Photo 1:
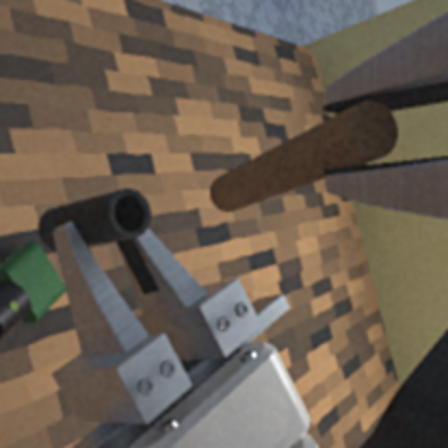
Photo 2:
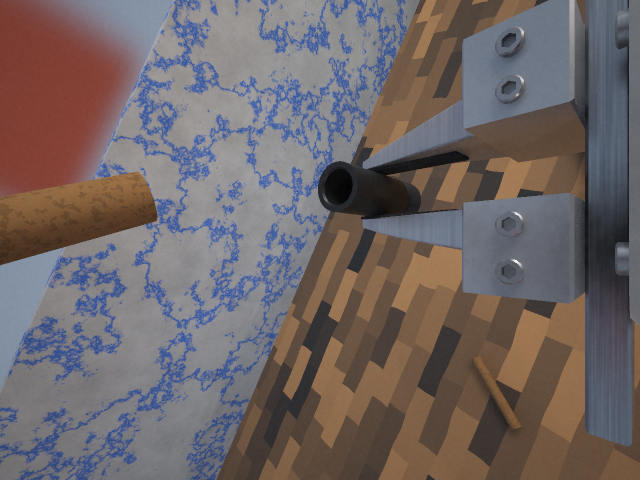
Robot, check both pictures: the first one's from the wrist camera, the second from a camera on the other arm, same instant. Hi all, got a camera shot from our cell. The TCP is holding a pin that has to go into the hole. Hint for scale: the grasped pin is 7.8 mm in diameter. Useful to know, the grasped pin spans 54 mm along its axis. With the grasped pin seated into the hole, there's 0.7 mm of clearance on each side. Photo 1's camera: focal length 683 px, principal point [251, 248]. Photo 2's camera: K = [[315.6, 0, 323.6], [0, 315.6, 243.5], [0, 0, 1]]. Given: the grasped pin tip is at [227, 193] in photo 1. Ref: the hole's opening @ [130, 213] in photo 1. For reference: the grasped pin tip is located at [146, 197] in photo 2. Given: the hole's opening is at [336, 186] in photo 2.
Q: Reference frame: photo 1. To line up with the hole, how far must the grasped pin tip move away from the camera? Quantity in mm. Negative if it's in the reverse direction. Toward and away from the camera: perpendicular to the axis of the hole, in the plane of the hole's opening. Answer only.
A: 7.8

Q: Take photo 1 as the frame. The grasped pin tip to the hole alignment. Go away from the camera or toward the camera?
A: away

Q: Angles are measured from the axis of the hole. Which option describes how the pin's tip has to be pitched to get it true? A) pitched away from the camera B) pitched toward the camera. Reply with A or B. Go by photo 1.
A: B

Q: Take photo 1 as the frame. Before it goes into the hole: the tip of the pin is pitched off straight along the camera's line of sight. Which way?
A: Away from the lens

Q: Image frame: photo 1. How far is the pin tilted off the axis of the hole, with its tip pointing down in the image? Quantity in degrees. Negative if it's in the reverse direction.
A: 4

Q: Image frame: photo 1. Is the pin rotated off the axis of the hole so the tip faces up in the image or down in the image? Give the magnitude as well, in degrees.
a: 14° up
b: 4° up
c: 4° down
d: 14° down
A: c
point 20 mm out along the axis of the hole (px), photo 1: [178, 202]
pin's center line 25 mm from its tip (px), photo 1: [278, 170]
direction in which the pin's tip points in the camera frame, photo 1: [-0.38, 0.08, 0.92]
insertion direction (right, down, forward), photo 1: [-0.70, 0.09, 0.71]
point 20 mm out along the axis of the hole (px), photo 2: [277, 173]
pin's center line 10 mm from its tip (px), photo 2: [66, 215]
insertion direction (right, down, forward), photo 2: [0.65, 0.00, 0.76]
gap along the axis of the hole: 45.2 mm
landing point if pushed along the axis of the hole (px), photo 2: [332, 216]
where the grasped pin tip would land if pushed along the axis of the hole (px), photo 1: [106, 219]

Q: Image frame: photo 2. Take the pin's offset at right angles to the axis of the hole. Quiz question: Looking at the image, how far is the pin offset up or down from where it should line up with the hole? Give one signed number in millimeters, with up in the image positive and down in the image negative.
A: -7.8 mm
